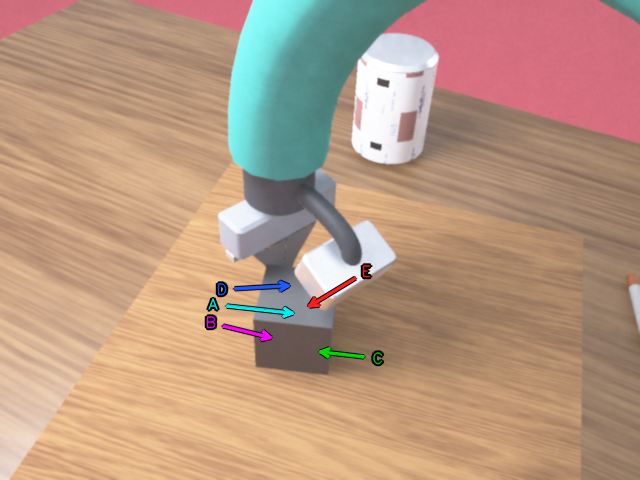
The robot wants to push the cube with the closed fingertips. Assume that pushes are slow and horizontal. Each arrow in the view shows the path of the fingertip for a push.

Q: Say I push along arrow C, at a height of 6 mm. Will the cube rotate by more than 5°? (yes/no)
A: yes
